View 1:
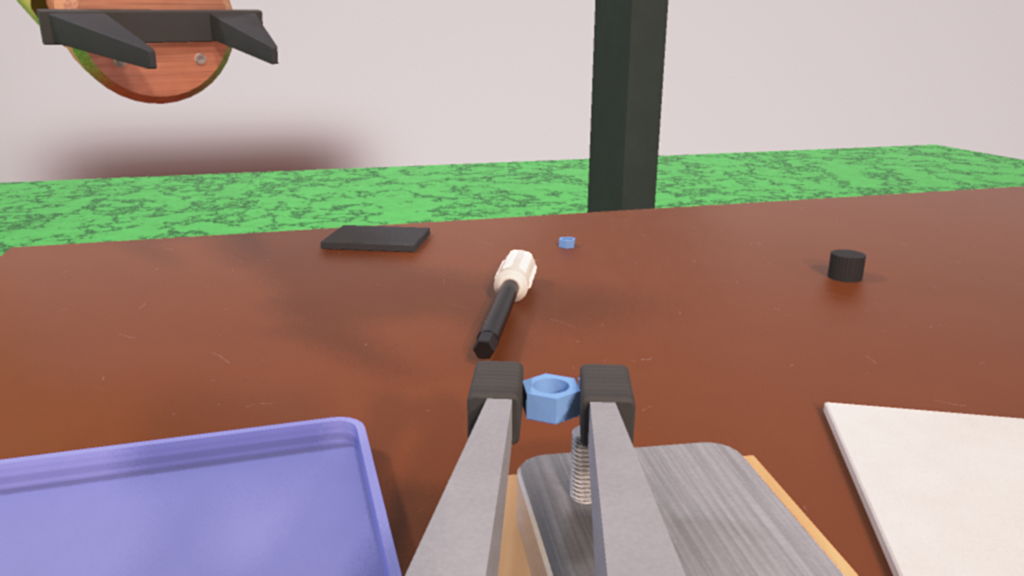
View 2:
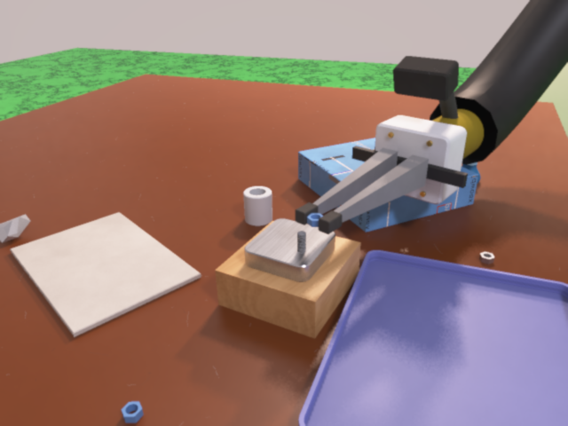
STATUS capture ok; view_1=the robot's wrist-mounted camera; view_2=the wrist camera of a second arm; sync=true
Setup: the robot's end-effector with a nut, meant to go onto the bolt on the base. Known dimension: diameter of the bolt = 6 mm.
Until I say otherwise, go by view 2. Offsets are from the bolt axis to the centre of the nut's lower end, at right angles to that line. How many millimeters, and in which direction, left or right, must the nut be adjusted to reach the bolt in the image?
9.1 mm, left
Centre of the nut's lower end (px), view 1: (550, 411)
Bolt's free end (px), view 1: (587, 431)
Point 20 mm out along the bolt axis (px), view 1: (591, 334)
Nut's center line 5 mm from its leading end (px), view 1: (551, 386)
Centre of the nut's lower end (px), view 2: (315, 223)
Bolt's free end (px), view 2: (301, 232)
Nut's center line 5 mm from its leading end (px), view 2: (315, 217)
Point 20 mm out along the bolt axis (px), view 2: (301, 205)
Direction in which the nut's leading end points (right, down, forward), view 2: [0.03, 0.88, 0.48]
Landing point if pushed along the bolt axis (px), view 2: (315, 232)
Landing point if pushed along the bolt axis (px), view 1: (549, 445)
